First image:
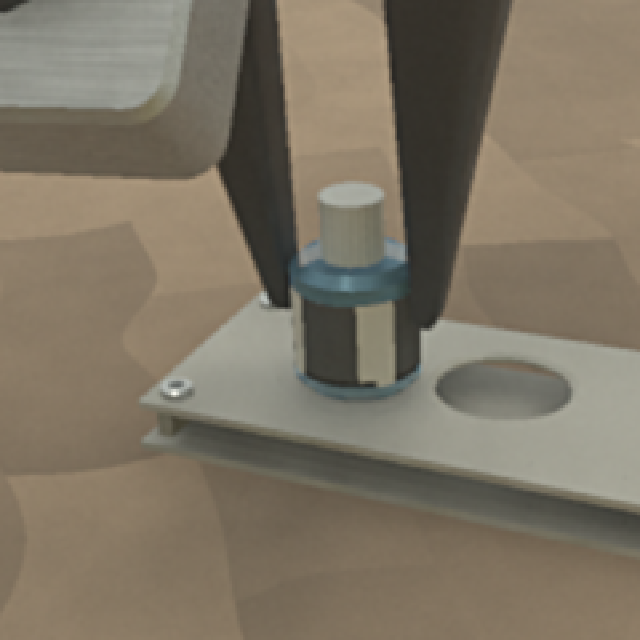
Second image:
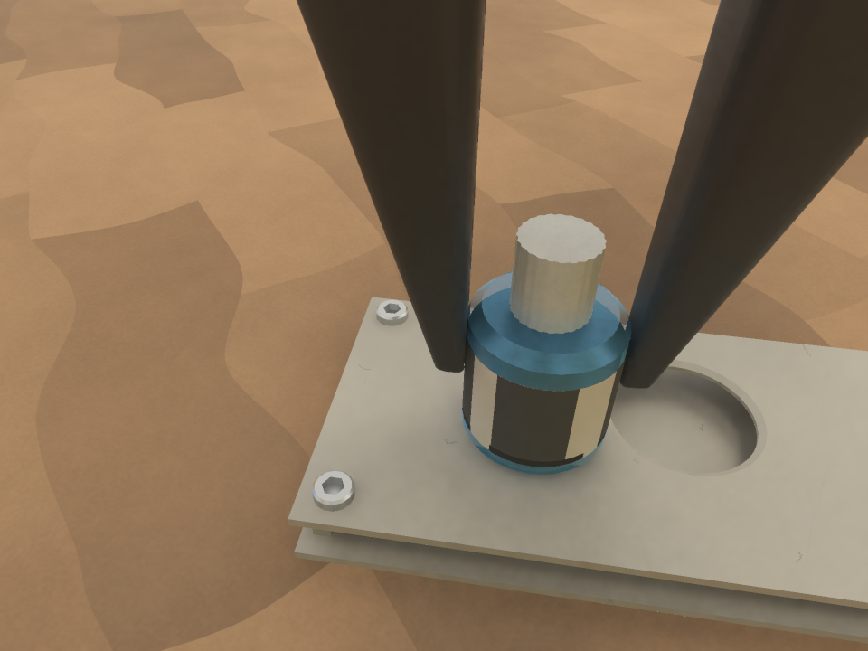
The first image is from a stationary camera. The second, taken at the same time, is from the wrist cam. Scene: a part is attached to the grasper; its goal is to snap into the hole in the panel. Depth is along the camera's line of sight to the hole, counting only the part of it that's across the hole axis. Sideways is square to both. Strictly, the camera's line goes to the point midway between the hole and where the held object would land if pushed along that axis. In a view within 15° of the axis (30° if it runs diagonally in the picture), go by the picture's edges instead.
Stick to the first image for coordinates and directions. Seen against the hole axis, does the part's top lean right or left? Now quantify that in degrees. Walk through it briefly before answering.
Leading end at [358, 376]
30 mm back along its center line: [352, 232]
If it were straight, that would be at [354, 231]
The difference has a component of 1.7 px left
At about 5.42 px/mm, that's 1.7 / 5.42 = 0.3 mm
Its top leans asin(0.3 / 30) = 1° that way, so its leading end points right
Final answer: left, 1 degree
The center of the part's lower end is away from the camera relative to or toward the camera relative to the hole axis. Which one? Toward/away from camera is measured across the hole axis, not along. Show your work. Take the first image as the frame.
The first image: leading end at [358, 376], hole at [502, 384]
The second image: leading end at [532, 423], hole at [682, 412]
Let g be the gap along the axis, d the offset away from the first image's camera, and s the offset to the right in the first image
s ≈ -26.9 mm
In the first image it looks 0.7 mm out along the axis: 0.89 g + 0.45 d + 0.02 s = 0.7
In the second image it looks -21.9 mm across the axis (right is positive): -0.64 d + 0.77 s = -21.9
Solving: g = 0.5 mm, d = 1.9 mm
Final answer: away
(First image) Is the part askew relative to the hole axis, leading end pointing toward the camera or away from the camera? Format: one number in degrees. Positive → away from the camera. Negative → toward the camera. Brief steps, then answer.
If it were straight, the part would be seen about 63° from end-on
It's seen about 62° from end-on
Its top leans 63 - 62 = 1° toward the camera, so its leading end points away from the camera
Final answer: 1
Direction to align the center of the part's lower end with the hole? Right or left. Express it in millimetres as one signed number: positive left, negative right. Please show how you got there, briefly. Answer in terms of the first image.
Leading end at [358, 376], hole at [502, 384]
Gap along the axis ≈ 0.4 mm
Pushed straight in, it lands at [358, 378]
Its miss has a component of 144.1 px left
Scale that way ≈ 5.36 px/mm
Offset = 144.1 / 5.36 = 26.9 mm
Final answer: -26.9
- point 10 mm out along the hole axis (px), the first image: [502, 336]
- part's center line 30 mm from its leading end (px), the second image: [554, 282]
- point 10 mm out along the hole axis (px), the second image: [697, 370]
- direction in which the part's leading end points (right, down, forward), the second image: [-0.02, 0.77, 0.64]
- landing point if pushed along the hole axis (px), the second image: [532, 425]
